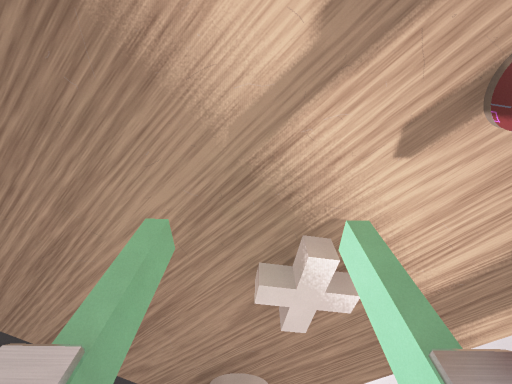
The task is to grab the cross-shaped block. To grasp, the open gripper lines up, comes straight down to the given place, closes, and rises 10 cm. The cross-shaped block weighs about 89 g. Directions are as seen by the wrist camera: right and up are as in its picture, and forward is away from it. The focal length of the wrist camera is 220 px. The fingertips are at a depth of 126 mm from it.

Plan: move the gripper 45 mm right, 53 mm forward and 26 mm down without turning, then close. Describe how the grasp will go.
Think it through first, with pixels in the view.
Open fingertips: [252, 252] and [371, 253]
Their height above the table: 13 mm
Way in: clear.
The fingers overlap it by 11 mm from their tips.
Width at the pads: 25 mm
Once gripped, the pads press on it head-on.
Weight: about 89 g
Center of mass: [304, 287], 45 mm horizontally from the middle of where it's gripped
The pads can hold that.
Answer: It's held firmly, and lifts cleanly.

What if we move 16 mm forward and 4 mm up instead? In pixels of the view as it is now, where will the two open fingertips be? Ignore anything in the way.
[182, 221] and [331, 222]

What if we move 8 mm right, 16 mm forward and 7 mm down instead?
[194, 239] and [343, 240]
